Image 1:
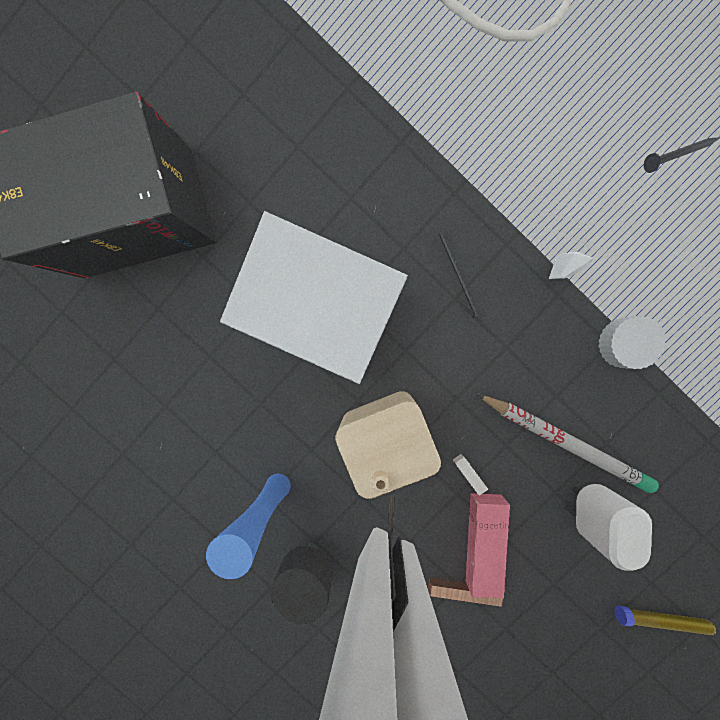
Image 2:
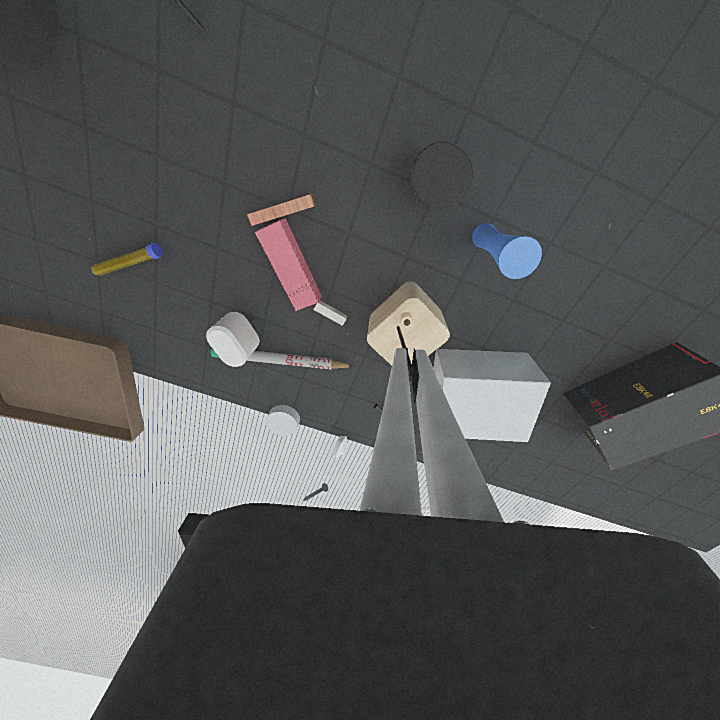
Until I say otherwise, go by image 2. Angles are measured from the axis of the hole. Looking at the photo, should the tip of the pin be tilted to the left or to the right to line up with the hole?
To the right.

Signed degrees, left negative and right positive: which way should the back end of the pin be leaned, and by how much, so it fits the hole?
-6°

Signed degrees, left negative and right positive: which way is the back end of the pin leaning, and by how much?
+6°

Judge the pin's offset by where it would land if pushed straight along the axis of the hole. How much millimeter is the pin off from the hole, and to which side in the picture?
6.6 mm to the left

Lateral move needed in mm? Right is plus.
6.6 mm

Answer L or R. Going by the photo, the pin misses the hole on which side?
L
